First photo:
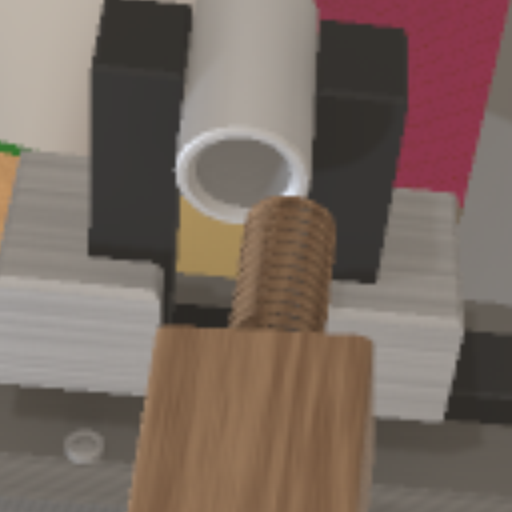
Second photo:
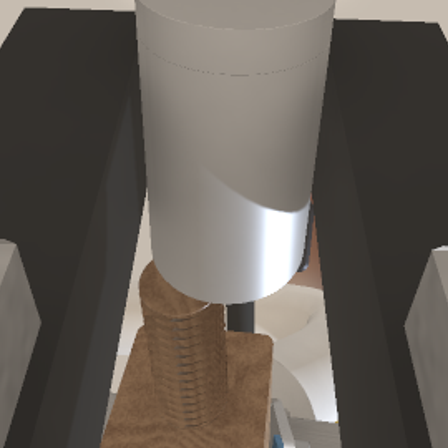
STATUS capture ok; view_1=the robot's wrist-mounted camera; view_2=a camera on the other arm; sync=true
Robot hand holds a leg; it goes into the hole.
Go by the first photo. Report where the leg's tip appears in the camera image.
(290, 225)

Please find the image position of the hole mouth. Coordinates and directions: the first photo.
(242, 179)

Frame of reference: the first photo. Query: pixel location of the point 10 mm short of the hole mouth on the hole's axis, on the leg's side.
(237, 245)

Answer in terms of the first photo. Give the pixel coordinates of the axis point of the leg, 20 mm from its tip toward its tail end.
(272, 373)

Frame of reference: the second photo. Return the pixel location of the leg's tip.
(180, 277)

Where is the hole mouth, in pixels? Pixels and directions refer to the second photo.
(228, 243)

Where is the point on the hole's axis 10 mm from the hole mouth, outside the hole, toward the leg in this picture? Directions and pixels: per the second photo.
(226, 307)

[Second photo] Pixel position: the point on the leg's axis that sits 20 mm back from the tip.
(191, 381)

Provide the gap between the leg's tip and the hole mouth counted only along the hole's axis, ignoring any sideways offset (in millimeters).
10

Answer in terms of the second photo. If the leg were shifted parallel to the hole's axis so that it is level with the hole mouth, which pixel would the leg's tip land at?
(178, 211)

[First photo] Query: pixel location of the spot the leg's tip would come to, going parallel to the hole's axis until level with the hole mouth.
(294, 156)

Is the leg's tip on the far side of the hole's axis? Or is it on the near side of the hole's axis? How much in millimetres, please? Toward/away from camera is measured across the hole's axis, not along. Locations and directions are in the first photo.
4 mm to the near side

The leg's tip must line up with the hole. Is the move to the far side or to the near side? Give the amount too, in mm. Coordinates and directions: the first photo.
4 mm to the far side

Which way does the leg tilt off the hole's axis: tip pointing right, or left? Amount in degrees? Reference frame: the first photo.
3° right

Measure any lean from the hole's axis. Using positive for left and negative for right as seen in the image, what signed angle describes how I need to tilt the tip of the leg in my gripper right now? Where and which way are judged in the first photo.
3°

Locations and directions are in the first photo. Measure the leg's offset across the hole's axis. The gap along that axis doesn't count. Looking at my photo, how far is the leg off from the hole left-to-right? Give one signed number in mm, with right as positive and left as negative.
+5 mm

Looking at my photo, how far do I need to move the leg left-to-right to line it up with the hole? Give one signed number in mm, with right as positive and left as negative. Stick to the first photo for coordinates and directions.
-5 mm

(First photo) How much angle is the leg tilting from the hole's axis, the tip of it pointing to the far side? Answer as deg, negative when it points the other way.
-1

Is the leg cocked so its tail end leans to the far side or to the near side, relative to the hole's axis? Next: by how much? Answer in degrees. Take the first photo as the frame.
1° to the far side
